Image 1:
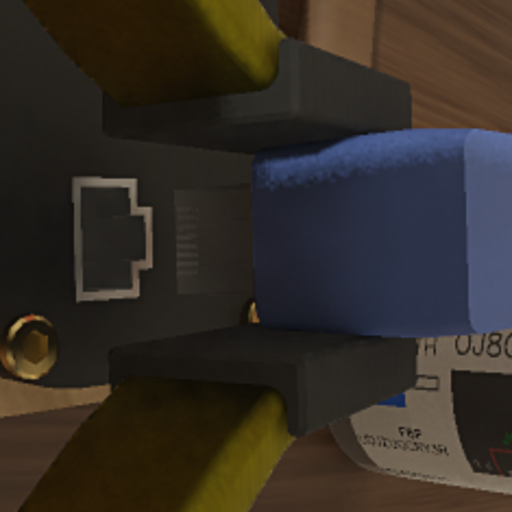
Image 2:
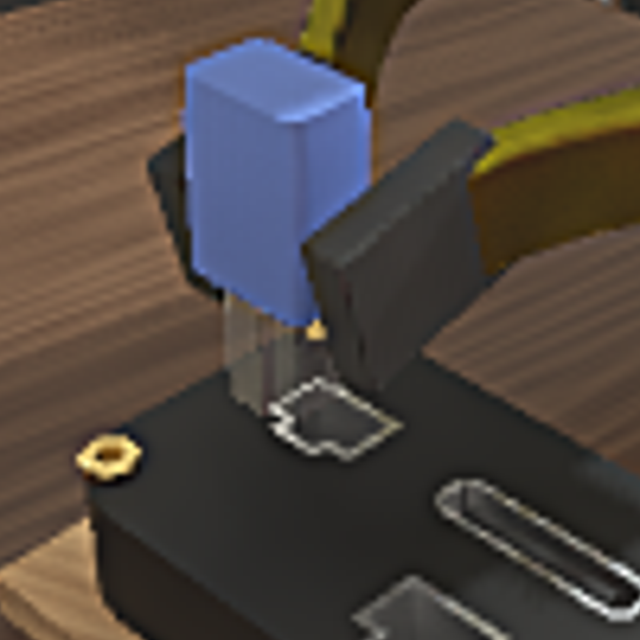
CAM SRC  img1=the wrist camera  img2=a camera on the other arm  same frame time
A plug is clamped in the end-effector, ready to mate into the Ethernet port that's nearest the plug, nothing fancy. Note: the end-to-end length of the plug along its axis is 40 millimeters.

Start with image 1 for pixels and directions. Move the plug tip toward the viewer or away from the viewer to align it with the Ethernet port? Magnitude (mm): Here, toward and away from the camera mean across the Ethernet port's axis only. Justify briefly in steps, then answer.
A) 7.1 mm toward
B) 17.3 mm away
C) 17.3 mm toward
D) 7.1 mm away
Image 1: tip at (196, 241), Ethernet port at (106, 238)
Image 2: tip at (284, 387), Ethernet port at (333, 417)
Let g be the gap along the axis, d the offset away from image 1's camera, and s the offset downward in image 1
s ≈ 0.7 mm
In image 1 it looks 10.3 mm out along the axis: 0.57 g + 0.82 d - 0.01 s = 10.3
In image 2 it looks 3.5 mm out along the axis: 0.79 g - 0.43 d + 0.44 s = 3.5
Solving: g = 7.9 mm, d = 7.1 mm
Answer: A

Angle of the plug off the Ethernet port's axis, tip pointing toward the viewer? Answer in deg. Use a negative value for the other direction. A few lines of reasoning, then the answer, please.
If it were straight, the plug would be seen about 40° from end-on
It's seen about 40° from end-on
Its rear end leans 40 - 40 = 0°
Answer: 0

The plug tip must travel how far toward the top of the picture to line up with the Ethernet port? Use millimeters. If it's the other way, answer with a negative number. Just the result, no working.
0.7
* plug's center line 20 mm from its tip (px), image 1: (328, 236)
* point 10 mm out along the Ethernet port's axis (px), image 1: (159, 236)
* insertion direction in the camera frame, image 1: [-0.76, 0.02, 0.64]
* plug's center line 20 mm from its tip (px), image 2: (279, 241)
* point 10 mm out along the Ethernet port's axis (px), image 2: (332, 349)
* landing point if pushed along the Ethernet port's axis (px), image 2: (286, 441)
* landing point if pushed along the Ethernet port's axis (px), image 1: (154, 242)
